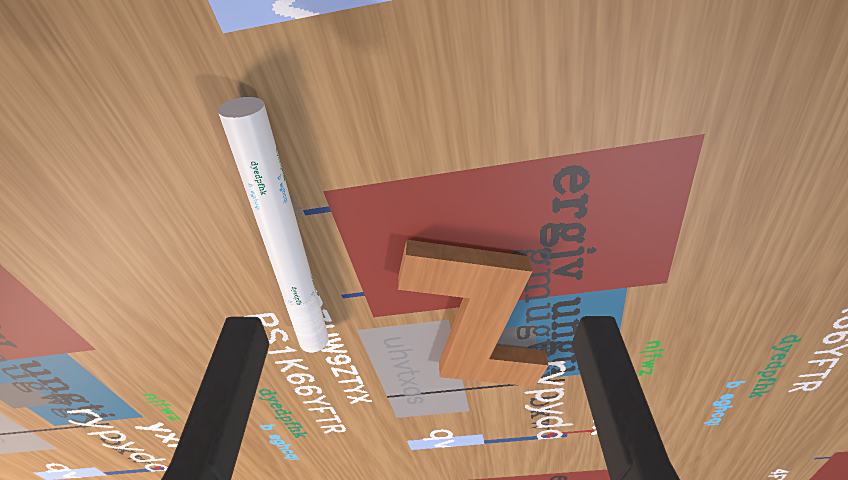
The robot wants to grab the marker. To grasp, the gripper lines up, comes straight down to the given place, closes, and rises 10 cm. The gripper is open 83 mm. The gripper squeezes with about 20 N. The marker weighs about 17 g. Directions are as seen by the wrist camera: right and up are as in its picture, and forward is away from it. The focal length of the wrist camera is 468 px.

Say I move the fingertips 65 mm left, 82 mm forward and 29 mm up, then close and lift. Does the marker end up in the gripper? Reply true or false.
true

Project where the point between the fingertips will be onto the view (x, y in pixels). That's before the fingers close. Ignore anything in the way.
[275, 229]

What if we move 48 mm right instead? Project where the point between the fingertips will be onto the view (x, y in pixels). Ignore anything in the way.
[600, 330]

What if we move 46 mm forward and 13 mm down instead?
[421, 342]
